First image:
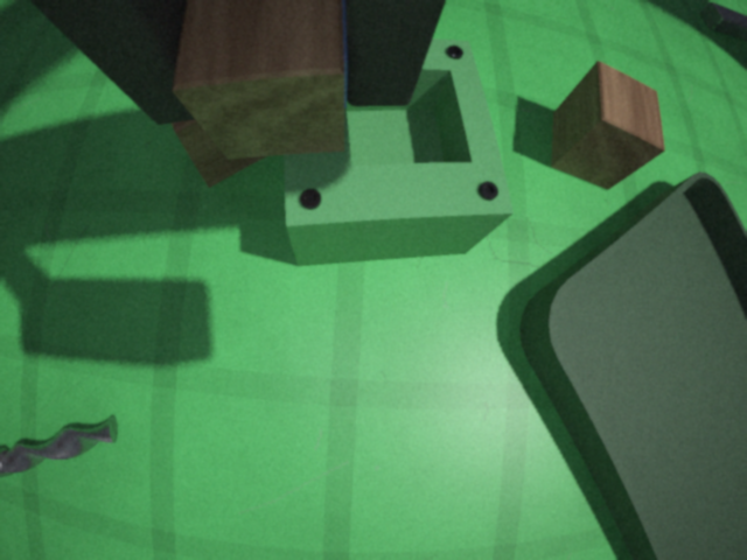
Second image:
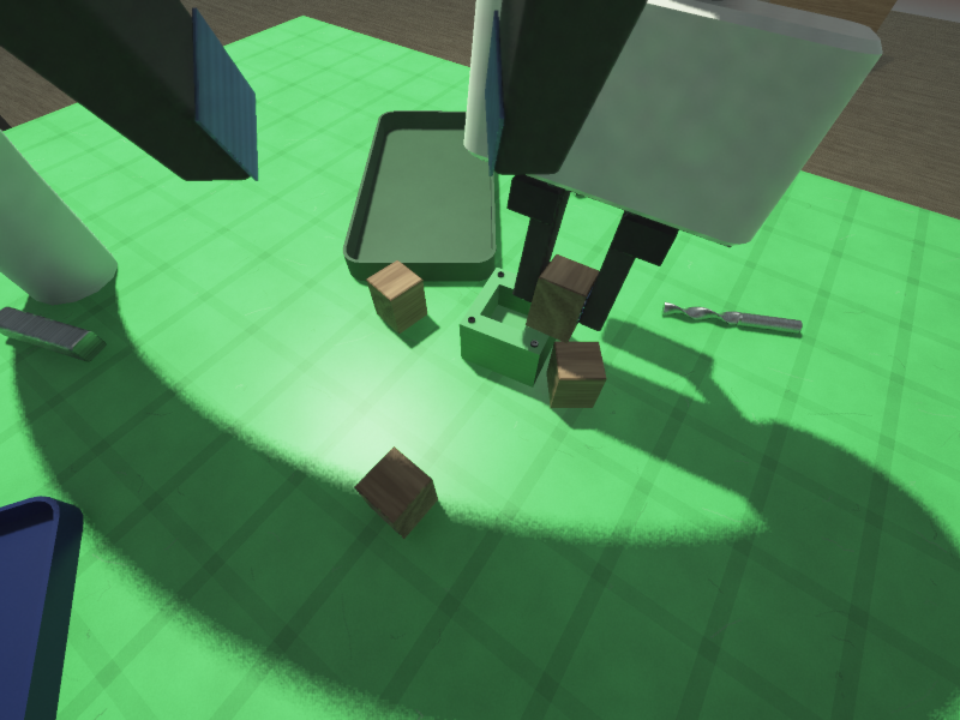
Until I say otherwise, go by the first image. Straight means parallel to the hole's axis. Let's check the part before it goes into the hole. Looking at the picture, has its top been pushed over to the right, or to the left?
Left
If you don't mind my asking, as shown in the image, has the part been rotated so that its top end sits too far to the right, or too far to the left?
Its top end sits 2° too far to the left.
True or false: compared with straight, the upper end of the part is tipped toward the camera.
True
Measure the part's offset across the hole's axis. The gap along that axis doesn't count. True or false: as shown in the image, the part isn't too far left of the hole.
False
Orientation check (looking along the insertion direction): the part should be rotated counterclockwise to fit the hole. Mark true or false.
True
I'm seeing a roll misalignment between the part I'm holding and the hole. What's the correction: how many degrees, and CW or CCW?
2° CCW
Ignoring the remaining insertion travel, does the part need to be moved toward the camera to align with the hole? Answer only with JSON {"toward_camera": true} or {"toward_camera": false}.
{"toward_camera": false}
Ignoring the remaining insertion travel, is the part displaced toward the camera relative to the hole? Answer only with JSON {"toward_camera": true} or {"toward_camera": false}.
{"toward_camera": true}
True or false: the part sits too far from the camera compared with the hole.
False
